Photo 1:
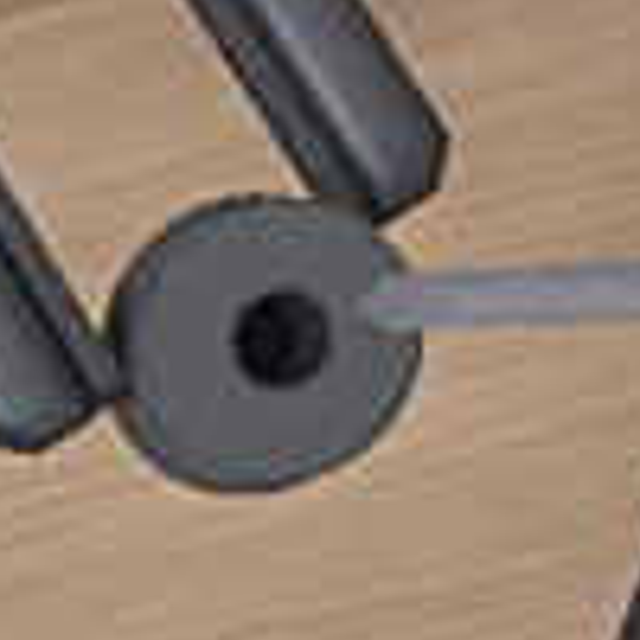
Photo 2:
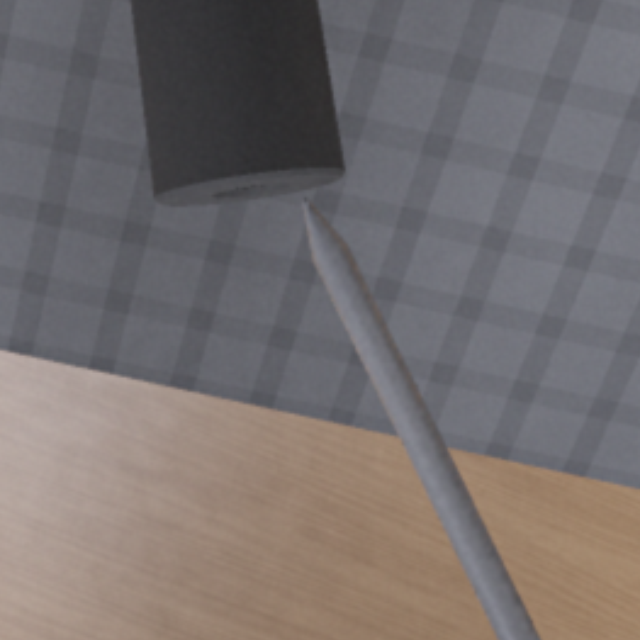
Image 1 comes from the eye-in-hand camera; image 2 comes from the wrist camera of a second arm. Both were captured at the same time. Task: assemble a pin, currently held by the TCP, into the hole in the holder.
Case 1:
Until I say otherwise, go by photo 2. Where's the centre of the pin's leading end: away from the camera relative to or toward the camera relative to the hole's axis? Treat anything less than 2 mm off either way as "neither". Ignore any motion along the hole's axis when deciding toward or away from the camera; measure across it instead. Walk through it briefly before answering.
Tip at [304, 199], hole at [250, 191]
Gap along the axis ≈ 1.1 mm
Pushed straight in, it lands at [302, 184]
Its miss has a component of 0.9 px away from the camera
Scale that way ≈ 1.36 px/mm
Offset = 0.9 / 1.36 = 0.7 mm
Answer: neither
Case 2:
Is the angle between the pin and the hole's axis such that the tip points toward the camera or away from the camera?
Toward
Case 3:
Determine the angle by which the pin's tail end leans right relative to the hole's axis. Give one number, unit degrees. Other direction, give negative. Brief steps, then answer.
Tip at [304, 199]
30 mm back along its center line: [483, 565]
If it were straight, that would be at [370, 634]
The difference has a component of 128.3 px right
At about 13.93 px/mm, that's 128.3 / 13.93 = 9.2 mm
Its tail end leans asin(9.2 / 30) = 18° that way, so its tip points left
Answer: 18
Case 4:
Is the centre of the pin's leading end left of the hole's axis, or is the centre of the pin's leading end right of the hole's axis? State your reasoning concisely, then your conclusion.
Tip at [304, 199], hole at [250, 191]
Gap along the axis ≈ 1.1 mm
Pushed straight in, it lands at [302, 184]
Its miss has a component of 51.9 px right
Scale that way ≈ 13.19 px/mm
Offset = 51.9 / 13.19 = 3.9 mm
Answer: Right
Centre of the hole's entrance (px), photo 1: [283, 339]
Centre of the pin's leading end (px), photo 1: [357, 304]
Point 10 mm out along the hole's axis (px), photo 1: [297, 336]
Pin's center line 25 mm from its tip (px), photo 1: [603, 291]
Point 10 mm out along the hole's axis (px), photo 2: [269, 327]
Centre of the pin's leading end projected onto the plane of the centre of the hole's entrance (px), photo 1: [355, 305]
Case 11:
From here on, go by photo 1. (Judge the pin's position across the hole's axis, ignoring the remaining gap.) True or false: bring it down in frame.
True
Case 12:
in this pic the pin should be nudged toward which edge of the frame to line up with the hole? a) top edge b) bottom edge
b
